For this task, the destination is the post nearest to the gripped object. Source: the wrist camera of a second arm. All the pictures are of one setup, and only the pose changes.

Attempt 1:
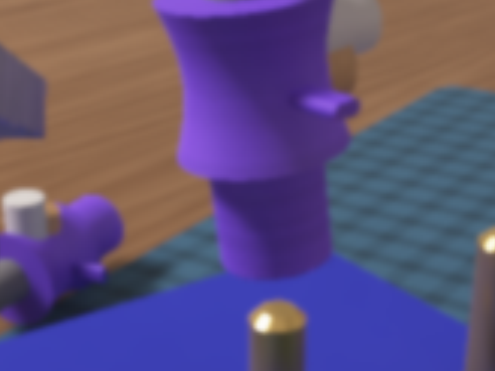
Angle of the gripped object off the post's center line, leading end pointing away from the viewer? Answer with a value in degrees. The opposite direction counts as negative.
1
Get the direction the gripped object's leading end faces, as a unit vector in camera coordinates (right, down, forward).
[0.12, 0.86, 0.49]

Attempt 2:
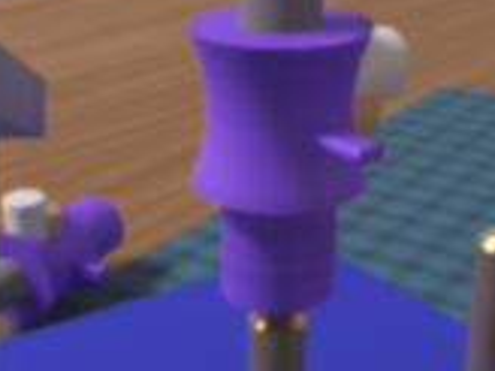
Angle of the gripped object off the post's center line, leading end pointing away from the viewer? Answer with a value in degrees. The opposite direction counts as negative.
0
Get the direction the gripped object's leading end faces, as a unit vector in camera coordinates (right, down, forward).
[0.01, 0.88, 0.48]

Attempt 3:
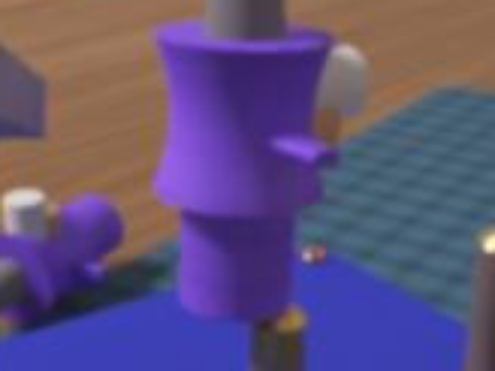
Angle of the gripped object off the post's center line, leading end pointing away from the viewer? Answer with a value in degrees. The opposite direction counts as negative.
-5
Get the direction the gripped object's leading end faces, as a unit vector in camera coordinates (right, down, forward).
[-0.03, 0.91, 0.40]
